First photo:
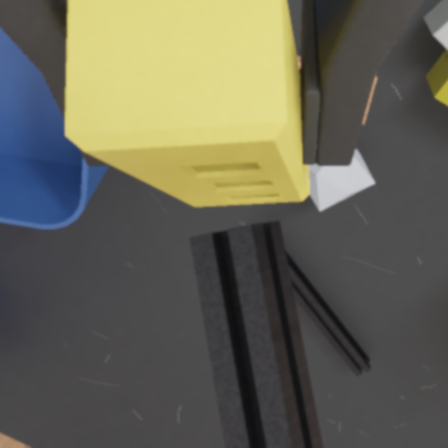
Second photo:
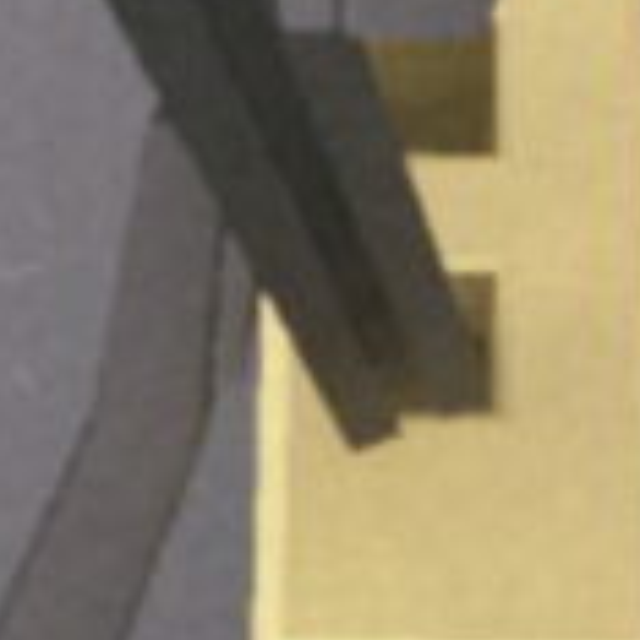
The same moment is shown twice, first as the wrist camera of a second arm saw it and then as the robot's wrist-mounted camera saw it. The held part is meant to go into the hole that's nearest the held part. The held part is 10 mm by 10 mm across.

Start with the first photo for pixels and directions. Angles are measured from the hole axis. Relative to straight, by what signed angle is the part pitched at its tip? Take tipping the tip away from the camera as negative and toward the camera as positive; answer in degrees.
+3°
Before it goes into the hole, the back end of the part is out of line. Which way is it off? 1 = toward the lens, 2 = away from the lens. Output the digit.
2
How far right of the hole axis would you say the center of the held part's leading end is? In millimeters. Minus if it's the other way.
1.4
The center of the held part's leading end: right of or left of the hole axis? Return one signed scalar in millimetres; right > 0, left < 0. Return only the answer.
1.4
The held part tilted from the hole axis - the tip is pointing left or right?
left
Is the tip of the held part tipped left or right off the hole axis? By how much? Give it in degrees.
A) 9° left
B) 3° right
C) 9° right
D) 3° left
A
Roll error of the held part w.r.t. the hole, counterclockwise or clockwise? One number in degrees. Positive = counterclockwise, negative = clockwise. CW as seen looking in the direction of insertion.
20
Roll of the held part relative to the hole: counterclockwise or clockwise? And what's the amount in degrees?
20° counterclockwise
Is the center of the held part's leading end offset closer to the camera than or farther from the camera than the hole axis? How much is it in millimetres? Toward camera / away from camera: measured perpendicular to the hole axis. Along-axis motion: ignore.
4.1 mm closer
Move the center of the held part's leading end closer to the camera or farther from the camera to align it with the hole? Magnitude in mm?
4.1 mm farther
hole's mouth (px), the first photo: (224, 170)
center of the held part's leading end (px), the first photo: (235, 228)
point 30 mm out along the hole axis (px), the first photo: (230, 373)
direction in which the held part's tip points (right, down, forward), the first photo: [-0.19, -0.97, 0.16]
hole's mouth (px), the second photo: (425, 339)
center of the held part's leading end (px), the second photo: (398, 360)
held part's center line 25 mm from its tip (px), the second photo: (340, 231)
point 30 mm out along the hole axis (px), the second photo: (434, 218)
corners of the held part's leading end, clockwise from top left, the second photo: (304, 320), (443, 268), (493, 401), (351, 454)
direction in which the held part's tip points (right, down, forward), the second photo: [0.12, 0.44, 0.89]
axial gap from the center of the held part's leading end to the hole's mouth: 9.3 mm
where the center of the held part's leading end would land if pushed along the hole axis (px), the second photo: (396, 392)
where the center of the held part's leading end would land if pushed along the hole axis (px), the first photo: (233, 165)
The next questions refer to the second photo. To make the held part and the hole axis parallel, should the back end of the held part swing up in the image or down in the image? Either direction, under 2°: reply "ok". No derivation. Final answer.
down
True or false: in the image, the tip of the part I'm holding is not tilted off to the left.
True
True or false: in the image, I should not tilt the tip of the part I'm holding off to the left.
False
